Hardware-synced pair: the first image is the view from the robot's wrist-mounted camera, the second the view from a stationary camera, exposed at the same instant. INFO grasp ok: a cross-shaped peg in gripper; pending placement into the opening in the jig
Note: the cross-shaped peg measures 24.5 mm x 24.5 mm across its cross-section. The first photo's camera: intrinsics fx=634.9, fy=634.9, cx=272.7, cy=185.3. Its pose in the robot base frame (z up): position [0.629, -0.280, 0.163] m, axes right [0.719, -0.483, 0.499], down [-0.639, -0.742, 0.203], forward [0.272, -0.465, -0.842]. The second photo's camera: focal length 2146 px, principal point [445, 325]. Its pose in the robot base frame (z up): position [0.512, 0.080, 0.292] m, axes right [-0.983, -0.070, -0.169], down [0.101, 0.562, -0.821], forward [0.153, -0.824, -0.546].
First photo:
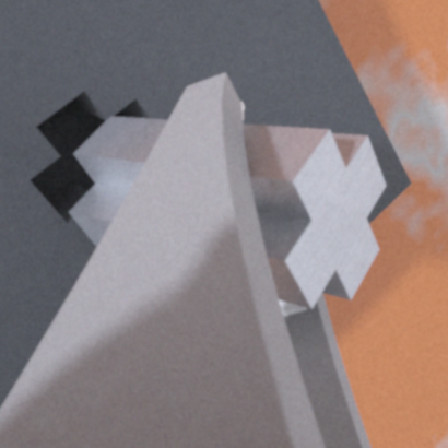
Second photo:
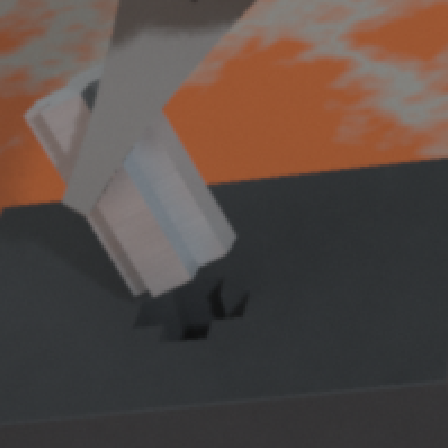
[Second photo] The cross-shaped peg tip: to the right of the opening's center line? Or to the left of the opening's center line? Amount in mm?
right, 1.2 mm
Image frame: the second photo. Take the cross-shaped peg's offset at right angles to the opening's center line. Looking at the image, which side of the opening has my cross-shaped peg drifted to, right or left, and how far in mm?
Right, 1.2 mm
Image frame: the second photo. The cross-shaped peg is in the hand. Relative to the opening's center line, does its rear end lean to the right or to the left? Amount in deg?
left, 15°
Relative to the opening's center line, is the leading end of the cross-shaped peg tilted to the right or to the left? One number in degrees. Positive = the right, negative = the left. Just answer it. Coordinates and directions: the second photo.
15
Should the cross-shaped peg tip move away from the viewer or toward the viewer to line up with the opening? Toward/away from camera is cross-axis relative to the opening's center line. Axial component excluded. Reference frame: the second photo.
toward
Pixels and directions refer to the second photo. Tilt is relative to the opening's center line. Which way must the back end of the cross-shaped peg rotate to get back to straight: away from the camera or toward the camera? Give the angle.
Toward the camera, 15°
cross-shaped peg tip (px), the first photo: [127, 184]
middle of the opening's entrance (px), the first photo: [101, 160]
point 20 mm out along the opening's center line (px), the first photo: [133, 180]
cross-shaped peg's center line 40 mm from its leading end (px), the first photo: [298, 212]
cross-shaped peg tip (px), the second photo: [185, 266]
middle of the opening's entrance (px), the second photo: [192, 308]
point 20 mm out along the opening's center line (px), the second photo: [171, 234]
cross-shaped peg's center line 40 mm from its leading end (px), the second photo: [94, 114]
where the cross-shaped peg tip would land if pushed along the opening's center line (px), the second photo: [195, 299]
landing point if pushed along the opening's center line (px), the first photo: [114, 175]
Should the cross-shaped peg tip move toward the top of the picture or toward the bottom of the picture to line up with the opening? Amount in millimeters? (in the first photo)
up, 3.3 mm
